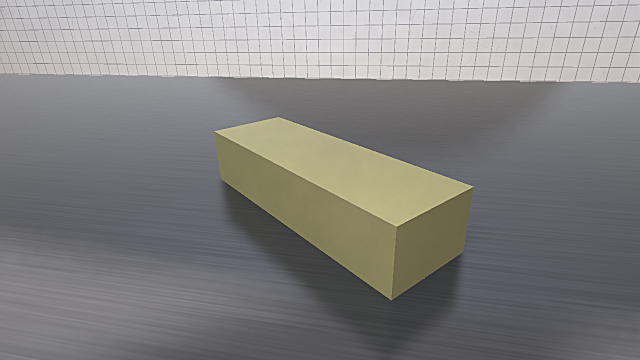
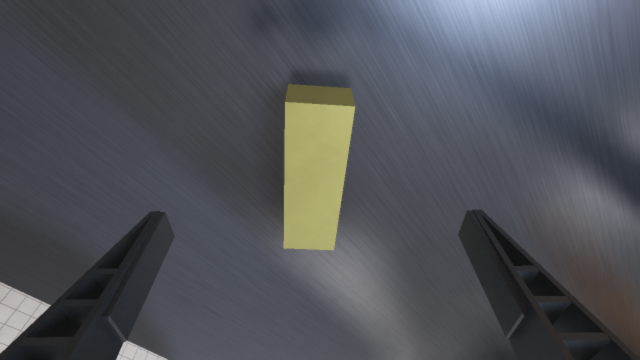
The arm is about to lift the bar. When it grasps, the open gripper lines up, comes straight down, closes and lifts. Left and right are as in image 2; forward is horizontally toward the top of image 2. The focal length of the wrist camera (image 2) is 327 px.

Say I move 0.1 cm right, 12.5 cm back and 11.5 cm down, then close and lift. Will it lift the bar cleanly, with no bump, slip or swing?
Yes.

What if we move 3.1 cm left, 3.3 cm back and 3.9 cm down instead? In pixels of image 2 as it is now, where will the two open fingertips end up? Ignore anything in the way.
[155, 216] and [358, 215]

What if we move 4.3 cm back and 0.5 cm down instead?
[201, 284] and [432, 283]

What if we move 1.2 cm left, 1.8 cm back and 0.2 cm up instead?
[150, 261] and [419, 259]

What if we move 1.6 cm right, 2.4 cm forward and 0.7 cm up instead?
[193, 181] and [544, 179]
